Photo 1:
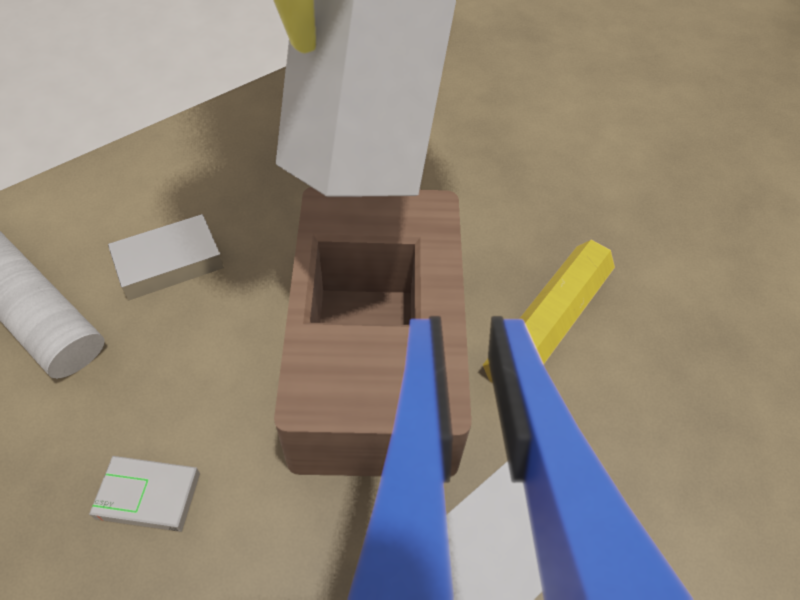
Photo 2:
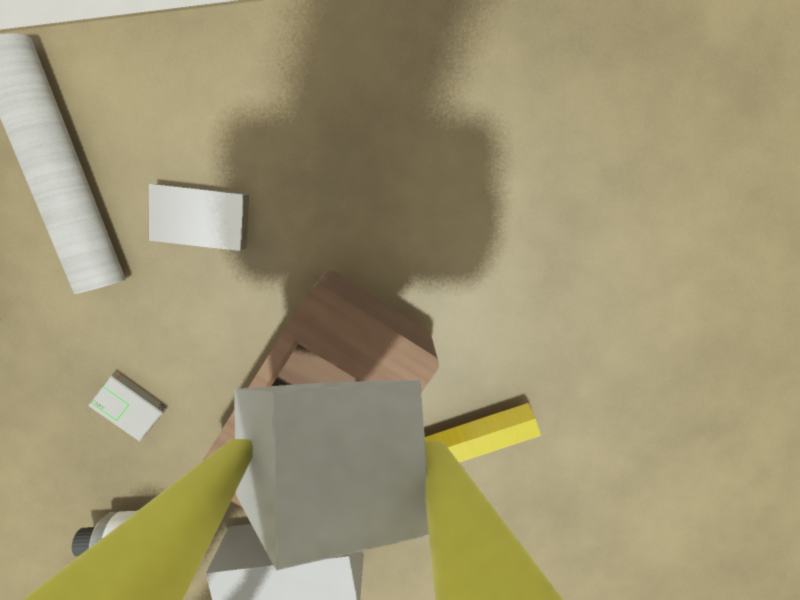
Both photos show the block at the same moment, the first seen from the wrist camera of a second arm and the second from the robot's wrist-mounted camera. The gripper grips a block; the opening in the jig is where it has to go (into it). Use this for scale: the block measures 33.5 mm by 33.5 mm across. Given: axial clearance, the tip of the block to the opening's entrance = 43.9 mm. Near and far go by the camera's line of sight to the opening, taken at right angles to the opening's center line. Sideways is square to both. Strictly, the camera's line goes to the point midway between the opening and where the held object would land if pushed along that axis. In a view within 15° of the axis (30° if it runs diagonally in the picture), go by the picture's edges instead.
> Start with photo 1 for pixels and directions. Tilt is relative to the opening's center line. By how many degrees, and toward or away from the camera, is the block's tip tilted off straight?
30.7 degrees, toward the camera.
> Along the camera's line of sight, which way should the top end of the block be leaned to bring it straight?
Toward the camera
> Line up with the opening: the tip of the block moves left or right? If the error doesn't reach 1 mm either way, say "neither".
right
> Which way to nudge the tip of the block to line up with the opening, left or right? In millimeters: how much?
5.2 mm right
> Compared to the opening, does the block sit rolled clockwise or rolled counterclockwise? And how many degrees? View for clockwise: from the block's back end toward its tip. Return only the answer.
32.4 degrees counterclockwise
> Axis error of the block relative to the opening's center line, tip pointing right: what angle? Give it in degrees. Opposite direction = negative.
-10.4
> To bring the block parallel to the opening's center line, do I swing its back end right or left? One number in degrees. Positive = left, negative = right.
10.4
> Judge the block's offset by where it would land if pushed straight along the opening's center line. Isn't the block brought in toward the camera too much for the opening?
No
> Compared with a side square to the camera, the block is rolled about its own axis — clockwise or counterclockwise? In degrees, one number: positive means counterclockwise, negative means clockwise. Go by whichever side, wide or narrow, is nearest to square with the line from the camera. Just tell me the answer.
33.1
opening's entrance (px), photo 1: [364, 278]
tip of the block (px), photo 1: [346, 180]
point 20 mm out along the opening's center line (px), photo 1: [364, 243]
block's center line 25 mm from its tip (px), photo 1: [358, 100]
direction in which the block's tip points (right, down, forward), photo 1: [-0.18, 0.90, 0.39]
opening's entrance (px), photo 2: [312, 402]
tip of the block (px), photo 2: [286, 435]
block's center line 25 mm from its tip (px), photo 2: [304, 443]
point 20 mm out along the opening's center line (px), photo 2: [304, 424]
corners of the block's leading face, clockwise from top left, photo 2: [234, 389], [332, 381], [336, 479], [236, 495]
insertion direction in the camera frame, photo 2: [0.00, -0.22, 0.98]
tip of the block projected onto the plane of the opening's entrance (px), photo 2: [308, 384]
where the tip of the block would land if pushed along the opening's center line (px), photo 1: [350, 264]
